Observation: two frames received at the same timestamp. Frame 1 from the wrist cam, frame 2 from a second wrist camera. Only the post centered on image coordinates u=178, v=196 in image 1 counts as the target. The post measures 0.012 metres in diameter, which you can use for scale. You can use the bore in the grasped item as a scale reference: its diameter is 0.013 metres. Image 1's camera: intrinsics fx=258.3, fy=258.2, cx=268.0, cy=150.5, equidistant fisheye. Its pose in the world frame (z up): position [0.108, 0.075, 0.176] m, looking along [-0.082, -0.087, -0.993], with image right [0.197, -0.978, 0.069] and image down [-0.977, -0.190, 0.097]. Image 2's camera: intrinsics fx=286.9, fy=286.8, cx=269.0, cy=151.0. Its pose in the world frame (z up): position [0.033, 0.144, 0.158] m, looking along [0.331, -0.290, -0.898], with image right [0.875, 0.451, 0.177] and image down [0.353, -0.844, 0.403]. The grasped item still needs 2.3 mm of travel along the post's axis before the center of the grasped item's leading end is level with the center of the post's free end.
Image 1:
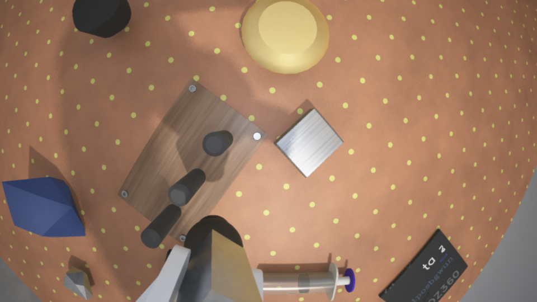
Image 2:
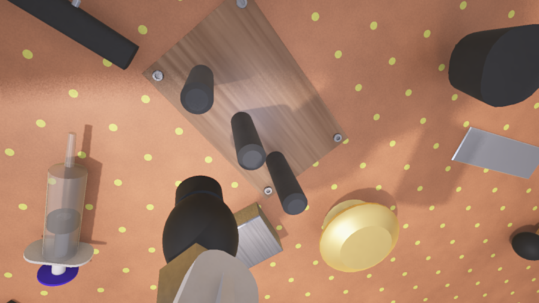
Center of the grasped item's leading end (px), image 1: (213, 232)
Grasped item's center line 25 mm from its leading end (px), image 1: (213, 250)
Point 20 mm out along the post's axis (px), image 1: (165, 208)
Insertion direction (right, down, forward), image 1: [-0.07, -0.10, 0.99]
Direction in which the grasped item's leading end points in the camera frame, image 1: [-0.20, 0.00, 0.98]
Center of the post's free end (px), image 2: (252, 159)
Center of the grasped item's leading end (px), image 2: (199, 193)
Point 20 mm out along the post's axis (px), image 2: (259, 184)
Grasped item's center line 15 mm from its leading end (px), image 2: (200, 220)
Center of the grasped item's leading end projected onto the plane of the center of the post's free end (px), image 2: (199, 190)
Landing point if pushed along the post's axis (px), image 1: (214, 230)
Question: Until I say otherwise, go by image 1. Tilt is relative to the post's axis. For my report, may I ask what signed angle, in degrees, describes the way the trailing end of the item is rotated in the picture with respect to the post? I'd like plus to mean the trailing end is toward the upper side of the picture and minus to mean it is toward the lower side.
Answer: +5.7°
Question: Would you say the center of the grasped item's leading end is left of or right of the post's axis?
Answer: Right
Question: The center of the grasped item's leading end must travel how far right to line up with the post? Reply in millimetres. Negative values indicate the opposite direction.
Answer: -17.6
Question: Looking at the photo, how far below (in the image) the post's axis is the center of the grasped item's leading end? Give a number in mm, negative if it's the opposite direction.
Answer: 18.0
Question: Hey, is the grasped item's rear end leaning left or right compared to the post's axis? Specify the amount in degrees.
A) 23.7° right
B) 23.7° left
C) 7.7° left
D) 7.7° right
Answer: D
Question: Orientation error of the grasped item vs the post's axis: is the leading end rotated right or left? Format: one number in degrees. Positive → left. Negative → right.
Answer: 7.7
